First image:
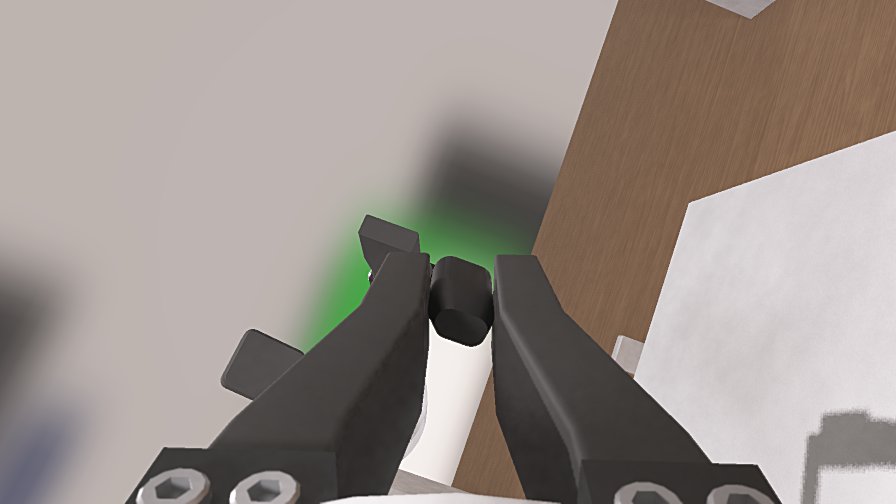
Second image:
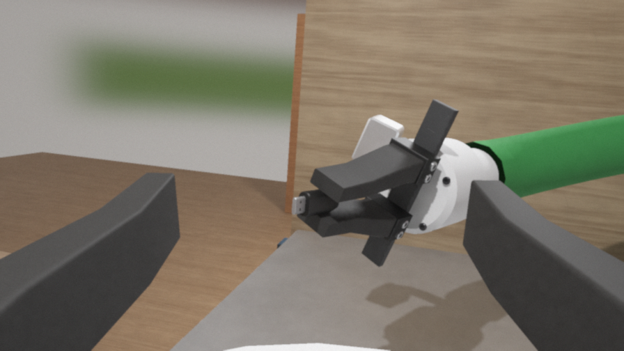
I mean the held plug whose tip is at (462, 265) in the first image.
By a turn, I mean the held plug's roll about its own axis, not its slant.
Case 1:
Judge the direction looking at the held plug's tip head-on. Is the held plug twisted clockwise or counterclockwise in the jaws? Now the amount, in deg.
counterclockwise, 20°
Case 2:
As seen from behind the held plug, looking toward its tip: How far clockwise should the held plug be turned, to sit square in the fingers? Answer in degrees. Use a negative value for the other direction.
-20
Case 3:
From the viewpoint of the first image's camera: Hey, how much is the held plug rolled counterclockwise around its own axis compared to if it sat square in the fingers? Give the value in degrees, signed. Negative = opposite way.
-20
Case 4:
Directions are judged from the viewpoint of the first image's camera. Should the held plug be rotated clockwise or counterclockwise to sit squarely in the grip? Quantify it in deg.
counterclockwise, 20°
